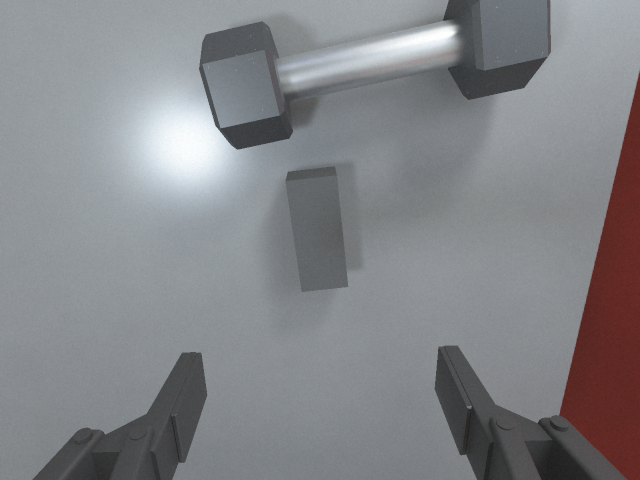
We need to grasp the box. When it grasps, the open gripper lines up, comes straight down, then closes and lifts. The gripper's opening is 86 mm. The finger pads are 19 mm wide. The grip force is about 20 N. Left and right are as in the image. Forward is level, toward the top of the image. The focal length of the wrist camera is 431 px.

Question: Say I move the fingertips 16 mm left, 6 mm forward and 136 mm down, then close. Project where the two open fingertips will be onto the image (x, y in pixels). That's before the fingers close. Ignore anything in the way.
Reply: (228, 233) and (358, 230)

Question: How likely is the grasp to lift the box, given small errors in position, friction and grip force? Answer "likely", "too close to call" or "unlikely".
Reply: likely
